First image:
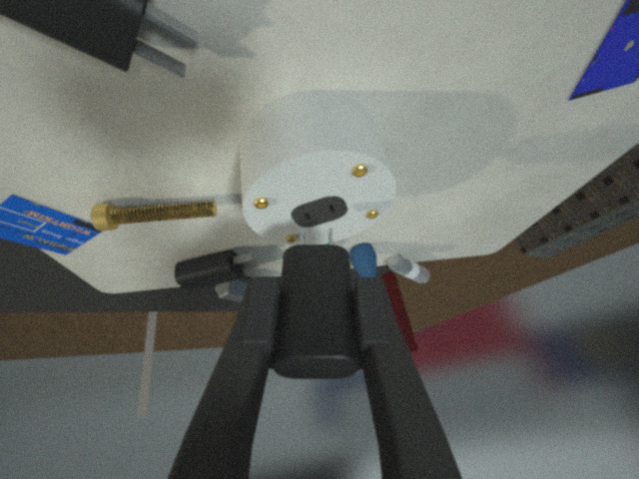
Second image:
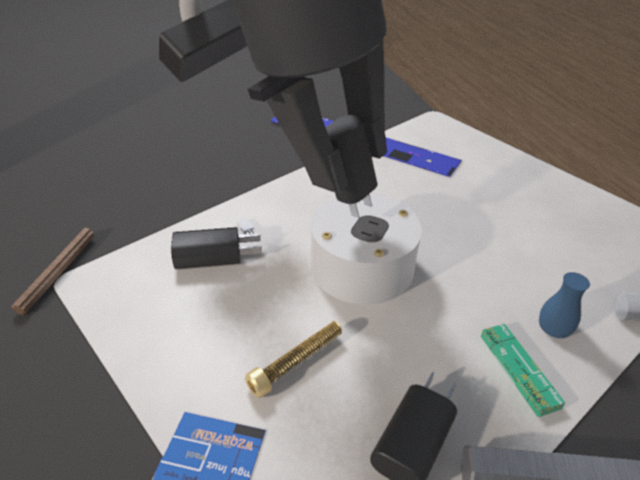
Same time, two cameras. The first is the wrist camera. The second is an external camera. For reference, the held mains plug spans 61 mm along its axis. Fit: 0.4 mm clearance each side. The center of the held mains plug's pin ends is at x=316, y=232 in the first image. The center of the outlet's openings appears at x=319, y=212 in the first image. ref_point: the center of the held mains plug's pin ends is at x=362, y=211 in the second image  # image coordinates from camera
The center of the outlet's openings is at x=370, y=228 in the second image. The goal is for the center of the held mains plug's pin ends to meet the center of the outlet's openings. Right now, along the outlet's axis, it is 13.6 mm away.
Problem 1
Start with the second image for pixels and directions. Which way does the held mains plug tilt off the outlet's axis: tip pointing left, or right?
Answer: Right
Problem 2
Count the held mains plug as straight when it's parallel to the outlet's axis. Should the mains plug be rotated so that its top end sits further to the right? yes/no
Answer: yes
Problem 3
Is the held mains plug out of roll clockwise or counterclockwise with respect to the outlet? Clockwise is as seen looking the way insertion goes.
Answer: Clockwise
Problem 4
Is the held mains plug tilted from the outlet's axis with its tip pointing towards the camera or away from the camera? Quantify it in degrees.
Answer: 0°
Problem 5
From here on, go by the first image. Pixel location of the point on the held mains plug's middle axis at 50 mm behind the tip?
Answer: x=315, y=336
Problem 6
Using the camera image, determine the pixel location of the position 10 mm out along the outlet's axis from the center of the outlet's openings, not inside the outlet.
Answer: x=323, y=229
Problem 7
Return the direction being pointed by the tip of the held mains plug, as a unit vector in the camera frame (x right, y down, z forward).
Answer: [0.00, -0.74, 0.67]
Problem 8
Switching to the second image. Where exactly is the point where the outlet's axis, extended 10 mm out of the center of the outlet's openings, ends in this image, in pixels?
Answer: x=371, y=216
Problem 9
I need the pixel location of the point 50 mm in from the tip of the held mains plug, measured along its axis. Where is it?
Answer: x=345, y=143
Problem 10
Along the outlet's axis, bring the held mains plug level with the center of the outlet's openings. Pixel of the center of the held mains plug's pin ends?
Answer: x=360, y=227
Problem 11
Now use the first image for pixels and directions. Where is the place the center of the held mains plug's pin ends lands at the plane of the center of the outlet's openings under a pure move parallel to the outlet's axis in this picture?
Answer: x=312, y=208
